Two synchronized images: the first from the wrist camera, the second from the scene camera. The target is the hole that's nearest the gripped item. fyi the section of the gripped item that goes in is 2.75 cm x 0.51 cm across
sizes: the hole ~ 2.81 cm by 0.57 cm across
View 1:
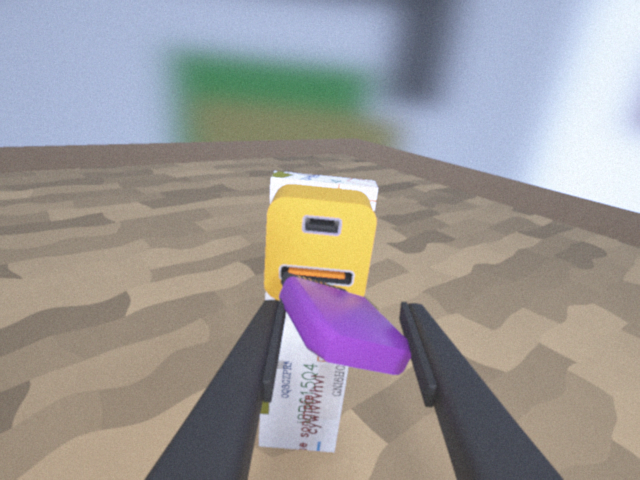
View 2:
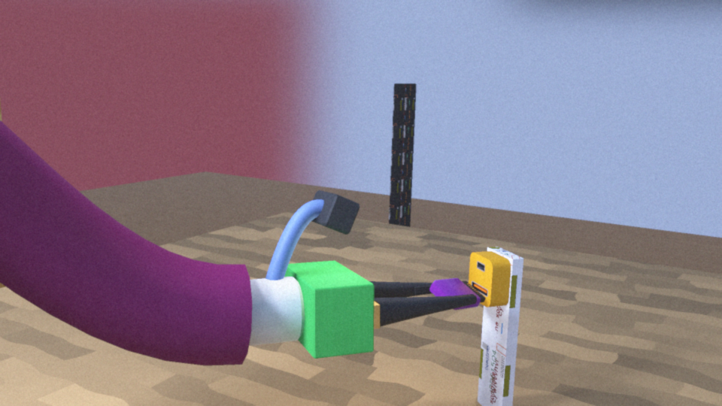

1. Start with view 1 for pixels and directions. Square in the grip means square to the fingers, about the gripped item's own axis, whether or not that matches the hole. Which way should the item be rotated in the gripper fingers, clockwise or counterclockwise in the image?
Counterclockwise
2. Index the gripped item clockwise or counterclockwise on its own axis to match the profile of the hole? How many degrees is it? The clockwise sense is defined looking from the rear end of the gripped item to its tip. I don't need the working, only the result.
Counterclockwise, 20°
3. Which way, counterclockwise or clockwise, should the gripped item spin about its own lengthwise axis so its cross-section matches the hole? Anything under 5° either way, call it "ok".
Counterclockwise
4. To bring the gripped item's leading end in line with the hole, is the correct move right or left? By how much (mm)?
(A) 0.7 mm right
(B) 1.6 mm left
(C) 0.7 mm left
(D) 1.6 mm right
A
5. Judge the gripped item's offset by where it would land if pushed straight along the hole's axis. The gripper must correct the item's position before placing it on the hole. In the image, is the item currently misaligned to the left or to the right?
To the left
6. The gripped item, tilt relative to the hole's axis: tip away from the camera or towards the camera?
Away
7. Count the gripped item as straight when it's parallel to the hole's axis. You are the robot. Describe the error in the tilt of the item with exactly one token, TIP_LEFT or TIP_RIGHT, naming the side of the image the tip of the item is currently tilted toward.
TIP_LEFT
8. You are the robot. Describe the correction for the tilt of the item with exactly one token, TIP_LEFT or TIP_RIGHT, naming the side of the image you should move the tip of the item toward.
TIP_RIGHT
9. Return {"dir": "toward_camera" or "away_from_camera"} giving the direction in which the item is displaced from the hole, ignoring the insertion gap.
{"dir": "away_from_camera"}
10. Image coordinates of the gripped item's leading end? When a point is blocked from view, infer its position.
[314, 286]
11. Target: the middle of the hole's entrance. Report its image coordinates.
[316, 275]
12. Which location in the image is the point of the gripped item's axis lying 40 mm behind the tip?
[360, 344]
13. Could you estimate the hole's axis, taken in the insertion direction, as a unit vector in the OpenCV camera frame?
[0.02, -0.40, 0.92]
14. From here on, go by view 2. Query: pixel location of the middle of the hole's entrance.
[479, 288]
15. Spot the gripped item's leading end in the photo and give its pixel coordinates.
[474, 291]
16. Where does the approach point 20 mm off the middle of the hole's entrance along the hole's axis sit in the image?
[459, 290]
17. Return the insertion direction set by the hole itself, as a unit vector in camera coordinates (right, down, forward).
[0.94, -0.04, 0.34]
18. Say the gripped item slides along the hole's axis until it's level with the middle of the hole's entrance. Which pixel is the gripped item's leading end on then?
[479, 290]
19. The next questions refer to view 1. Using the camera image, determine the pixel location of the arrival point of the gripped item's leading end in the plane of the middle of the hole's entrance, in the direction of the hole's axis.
[314, 280]
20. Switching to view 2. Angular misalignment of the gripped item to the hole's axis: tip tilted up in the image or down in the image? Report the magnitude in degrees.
Up, 1°
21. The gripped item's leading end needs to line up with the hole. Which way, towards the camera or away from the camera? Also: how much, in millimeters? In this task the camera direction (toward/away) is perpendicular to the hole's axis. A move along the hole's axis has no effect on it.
Towards, 1.3 mm
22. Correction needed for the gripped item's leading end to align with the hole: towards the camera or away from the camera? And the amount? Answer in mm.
Towards, 1.3 mm
